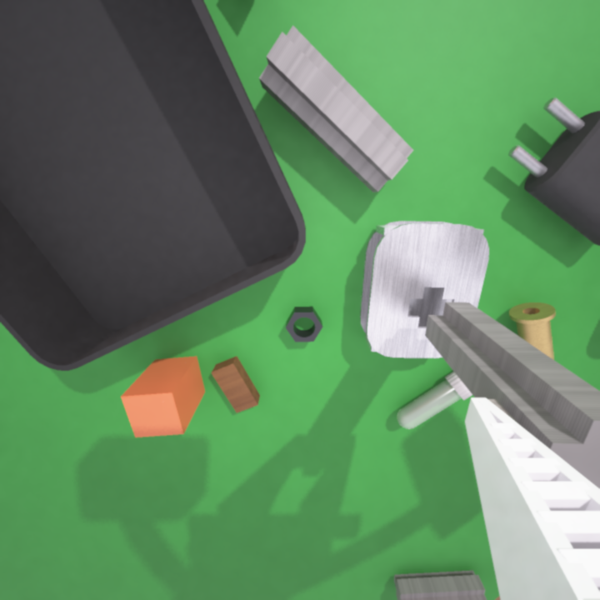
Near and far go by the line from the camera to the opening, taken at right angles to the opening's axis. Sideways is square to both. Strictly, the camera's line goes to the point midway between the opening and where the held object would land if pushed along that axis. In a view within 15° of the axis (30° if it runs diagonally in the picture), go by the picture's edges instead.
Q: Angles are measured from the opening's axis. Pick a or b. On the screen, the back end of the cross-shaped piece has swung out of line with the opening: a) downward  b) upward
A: a
